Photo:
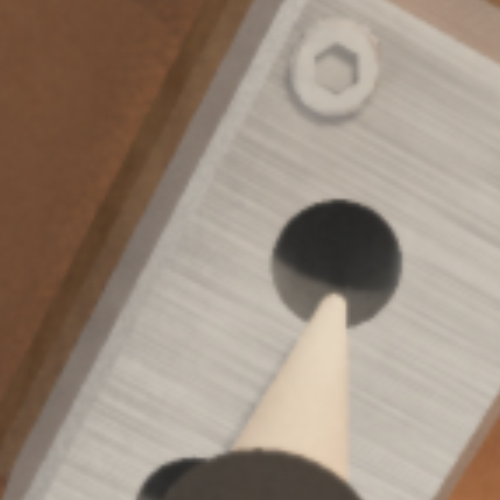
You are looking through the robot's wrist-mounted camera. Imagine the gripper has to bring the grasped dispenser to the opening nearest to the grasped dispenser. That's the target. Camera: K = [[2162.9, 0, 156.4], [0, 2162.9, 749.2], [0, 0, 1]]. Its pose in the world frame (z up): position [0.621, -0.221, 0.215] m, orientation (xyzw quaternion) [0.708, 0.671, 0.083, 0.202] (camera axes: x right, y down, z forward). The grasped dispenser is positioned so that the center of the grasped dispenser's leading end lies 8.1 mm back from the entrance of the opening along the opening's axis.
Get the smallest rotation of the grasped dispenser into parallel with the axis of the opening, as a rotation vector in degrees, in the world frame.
[-7, -5, 1]
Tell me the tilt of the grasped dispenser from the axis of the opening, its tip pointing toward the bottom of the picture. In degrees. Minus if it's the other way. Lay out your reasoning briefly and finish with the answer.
Tip at (333, 307)
30 mm back along its center line: (287, 474)
If it were straight, that would be at (340, 435)
The difference has a component of 41.9 px toward the bottom of the picture
At about 15.44 px/mm, that's 41.9 / 15.44 = 2.7 mm
Its tail end leans asin(2.7 / 30) = 5° that way, so its tip points toward the top of the picture
Answer: -5
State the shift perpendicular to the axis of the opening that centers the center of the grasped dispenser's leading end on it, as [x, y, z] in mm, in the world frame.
[-1.1, 0.4, 0.0]
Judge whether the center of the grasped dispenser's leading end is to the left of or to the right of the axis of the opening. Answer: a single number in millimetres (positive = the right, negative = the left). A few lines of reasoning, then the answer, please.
Tip at (333, 307), opening at (336, 265)
Gap along the axis ≈ 8.1 mm
Pushed straight in, it lands at (332, 279)
Its miss has a component of 3.8 px to the left
Scale that way ≈ 13.0 px/mm
Offset = 3.8 / 13.0 = 0.3 mm
Answer: -0.3
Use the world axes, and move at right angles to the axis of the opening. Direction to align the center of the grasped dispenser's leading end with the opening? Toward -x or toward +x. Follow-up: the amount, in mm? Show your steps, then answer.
Move to the right ≈ 0.3 mm, along [0.09, 0.99, -0.09]
Move toward the bottom of the picture ≈ -1.1 mm, along [0.99, -0.09, -0.05]
x: 0.3 × 0.09 + -1.1 × 0.99 = -1.1 mm
Answer: -x, 1.1 mm
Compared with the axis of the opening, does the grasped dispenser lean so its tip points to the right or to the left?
right
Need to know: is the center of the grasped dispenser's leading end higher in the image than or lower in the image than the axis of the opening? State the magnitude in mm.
lower, 1.1 mm
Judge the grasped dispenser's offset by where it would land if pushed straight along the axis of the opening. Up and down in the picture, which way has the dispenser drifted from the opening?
Down
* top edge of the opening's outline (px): (339, 199)
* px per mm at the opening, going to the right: 13.0
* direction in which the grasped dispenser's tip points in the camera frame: [0.16, -0.52, 0.84]
